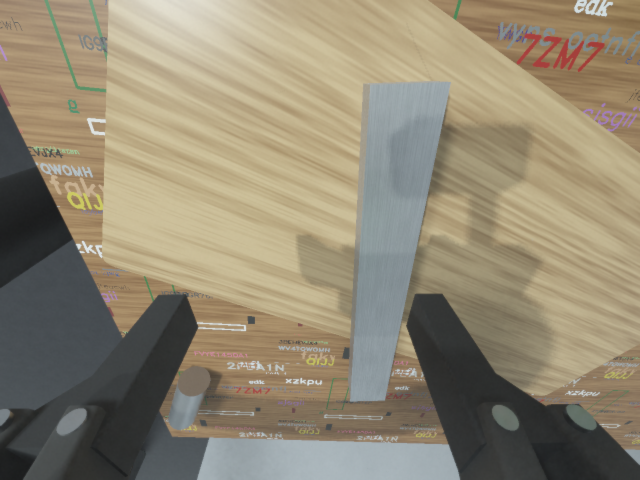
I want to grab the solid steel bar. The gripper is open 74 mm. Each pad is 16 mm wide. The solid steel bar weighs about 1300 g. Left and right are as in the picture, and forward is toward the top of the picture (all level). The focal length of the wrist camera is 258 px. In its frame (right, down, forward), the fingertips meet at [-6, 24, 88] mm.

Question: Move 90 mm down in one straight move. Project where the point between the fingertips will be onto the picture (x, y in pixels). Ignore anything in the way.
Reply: [309, 201]

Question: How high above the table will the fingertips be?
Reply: -7 mm

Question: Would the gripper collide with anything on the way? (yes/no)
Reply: yes
